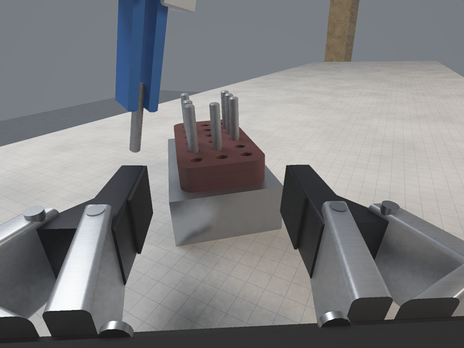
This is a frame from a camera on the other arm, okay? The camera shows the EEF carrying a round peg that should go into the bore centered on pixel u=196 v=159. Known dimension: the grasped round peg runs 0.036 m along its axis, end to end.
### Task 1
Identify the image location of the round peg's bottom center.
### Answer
(134, 151)

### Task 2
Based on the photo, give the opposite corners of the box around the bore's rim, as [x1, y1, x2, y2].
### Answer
[190, 157, 201, 161]

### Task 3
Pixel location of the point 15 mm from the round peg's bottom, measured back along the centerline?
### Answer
(136, 124)

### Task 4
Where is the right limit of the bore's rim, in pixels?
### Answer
(201, 158)

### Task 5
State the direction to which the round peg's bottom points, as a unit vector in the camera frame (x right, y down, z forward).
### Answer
[-0.22, 0.88, 0.43]

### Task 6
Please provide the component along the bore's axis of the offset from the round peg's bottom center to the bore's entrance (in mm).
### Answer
3.6

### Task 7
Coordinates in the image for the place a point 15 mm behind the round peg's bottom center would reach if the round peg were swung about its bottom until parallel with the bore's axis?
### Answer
(129, 123)

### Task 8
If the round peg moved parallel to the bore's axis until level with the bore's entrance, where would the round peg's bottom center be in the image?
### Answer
(136, 157)

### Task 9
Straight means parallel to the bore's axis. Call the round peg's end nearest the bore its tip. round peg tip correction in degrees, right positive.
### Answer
14

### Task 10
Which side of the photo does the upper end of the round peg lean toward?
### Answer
The right.

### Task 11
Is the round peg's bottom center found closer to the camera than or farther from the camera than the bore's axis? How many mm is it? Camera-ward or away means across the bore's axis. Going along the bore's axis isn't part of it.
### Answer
14.3 mm farther
